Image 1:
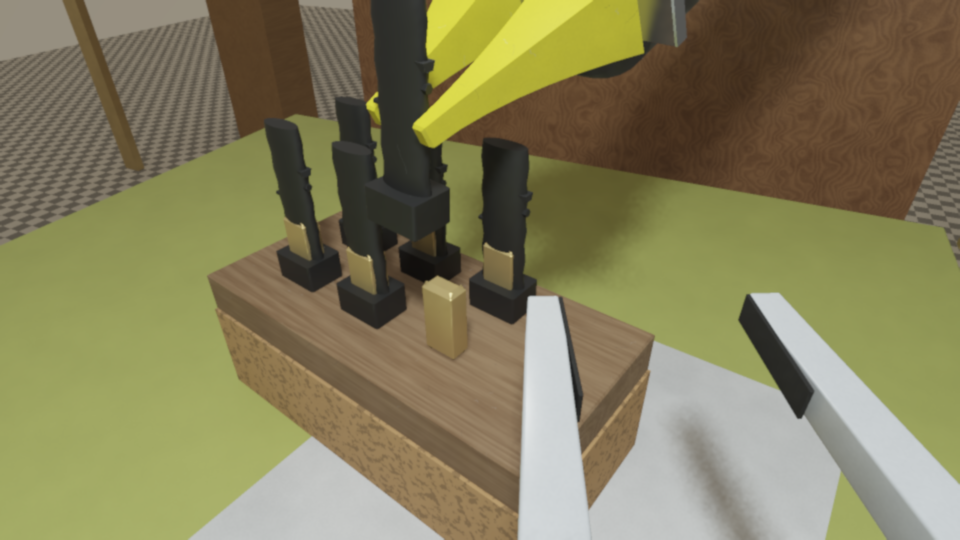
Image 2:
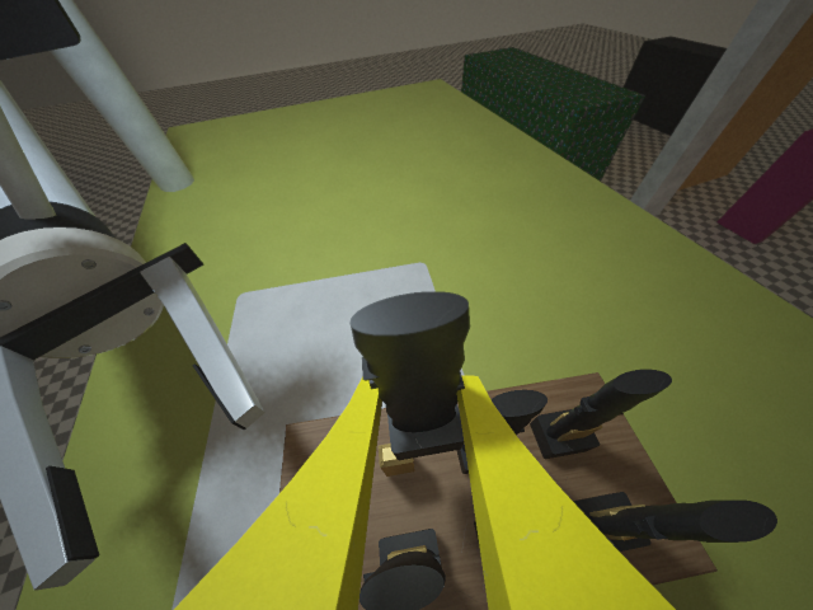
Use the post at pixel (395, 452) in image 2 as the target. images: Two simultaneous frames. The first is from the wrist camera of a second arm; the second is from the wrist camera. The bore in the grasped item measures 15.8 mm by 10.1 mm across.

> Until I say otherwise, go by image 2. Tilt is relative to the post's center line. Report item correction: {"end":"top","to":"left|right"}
{"end":"top","to":"right"}
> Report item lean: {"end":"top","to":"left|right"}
{"end":"top","to":"left"}
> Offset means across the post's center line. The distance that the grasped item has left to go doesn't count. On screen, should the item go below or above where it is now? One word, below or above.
below
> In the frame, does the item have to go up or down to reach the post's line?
It has to go down in the frame.
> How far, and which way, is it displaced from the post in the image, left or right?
13.0 mm right
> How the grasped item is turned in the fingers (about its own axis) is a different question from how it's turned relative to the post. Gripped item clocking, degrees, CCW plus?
+9°
